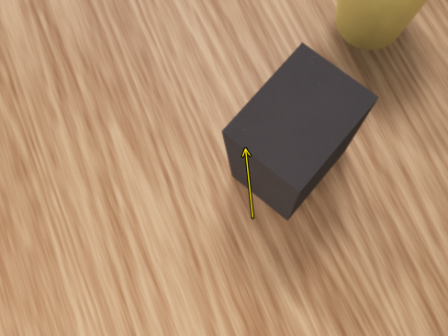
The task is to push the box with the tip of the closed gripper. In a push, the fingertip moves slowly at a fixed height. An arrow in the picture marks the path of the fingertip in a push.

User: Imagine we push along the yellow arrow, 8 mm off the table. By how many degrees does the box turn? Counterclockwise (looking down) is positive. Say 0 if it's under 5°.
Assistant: -31
